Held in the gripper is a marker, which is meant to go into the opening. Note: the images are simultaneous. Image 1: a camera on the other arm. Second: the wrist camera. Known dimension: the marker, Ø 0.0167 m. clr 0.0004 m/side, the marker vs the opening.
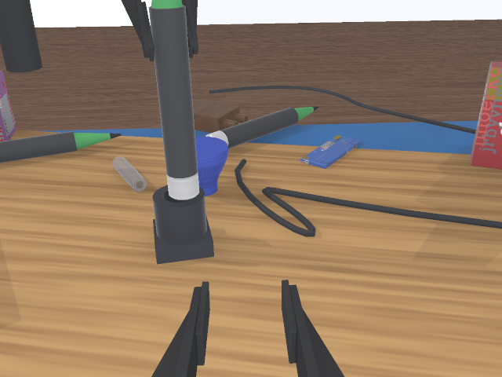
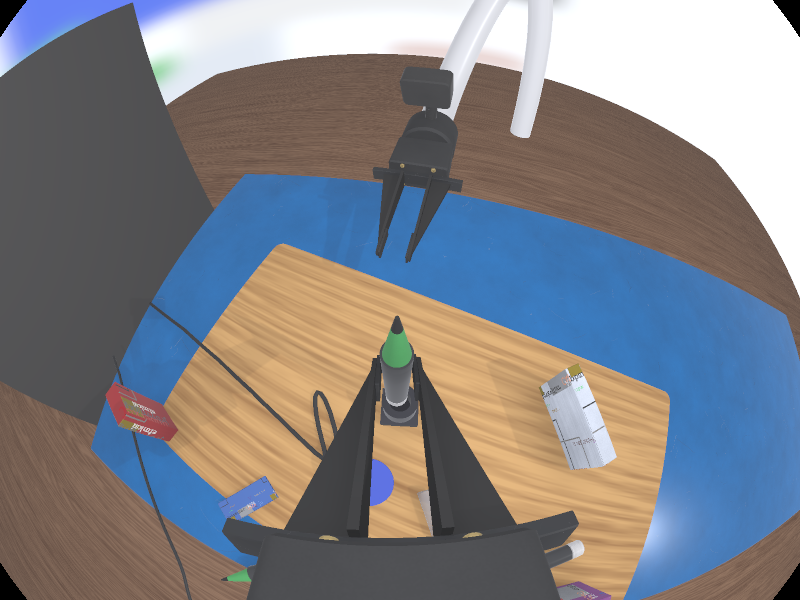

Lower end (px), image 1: (184, 194)
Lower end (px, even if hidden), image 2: (396, 396)
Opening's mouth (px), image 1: (178, 194)

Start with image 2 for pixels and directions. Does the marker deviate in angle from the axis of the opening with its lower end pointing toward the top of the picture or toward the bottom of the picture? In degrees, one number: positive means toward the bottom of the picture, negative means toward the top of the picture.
-1

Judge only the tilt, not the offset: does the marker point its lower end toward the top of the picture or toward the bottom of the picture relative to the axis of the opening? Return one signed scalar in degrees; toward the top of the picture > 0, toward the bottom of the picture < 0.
1
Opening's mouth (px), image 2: (400, 400)
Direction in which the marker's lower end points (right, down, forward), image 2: [-0.01, 0.51, 0.86]
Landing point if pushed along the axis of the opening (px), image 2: (396, 396)
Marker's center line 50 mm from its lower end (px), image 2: (396, 379)

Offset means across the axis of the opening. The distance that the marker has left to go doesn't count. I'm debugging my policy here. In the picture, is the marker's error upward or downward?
Upward

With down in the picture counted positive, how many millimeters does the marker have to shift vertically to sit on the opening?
3.4 mm
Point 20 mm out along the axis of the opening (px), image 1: (175, 161)
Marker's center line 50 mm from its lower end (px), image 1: (176, 105)
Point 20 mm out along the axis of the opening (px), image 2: (400, 394)
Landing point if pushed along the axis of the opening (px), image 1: (184, 196)

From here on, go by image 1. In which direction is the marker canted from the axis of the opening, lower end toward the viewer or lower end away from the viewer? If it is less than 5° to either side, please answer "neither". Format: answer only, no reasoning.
neither
